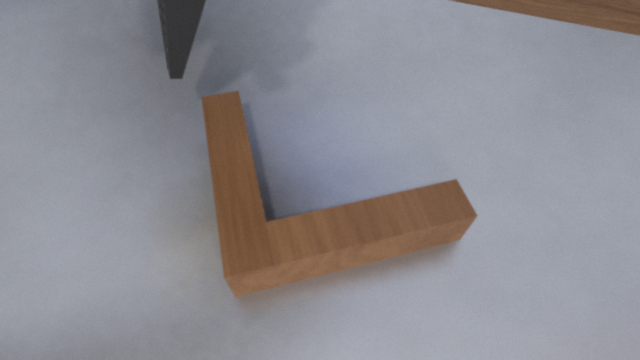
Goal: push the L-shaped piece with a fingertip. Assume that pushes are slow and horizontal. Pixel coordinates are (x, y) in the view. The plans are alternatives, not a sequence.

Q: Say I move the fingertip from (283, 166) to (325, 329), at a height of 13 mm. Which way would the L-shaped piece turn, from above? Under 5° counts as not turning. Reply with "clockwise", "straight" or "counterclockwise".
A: straight

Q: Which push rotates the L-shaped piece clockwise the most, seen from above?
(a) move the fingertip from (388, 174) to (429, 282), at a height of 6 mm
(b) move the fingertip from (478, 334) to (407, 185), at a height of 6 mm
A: (a)

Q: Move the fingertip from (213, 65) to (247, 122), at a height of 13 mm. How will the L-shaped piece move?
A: It slides along with almost no turn.

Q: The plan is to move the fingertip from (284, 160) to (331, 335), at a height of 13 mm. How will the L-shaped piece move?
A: It slides along with almost no turn.

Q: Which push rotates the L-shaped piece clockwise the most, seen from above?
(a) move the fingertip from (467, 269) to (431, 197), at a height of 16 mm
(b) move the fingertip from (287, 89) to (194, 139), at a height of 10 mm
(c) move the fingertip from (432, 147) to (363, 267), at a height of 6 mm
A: (c)
